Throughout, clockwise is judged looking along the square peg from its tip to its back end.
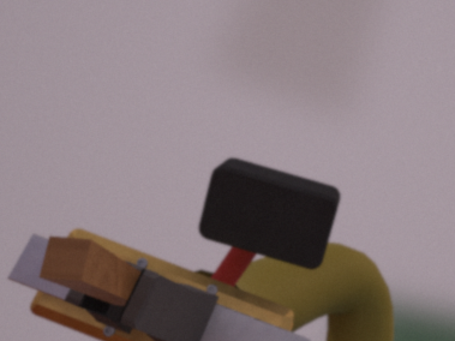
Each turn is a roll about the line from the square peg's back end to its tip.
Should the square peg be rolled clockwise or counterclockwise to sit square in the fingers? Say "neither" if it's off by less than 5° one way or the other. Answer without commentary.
clockwise
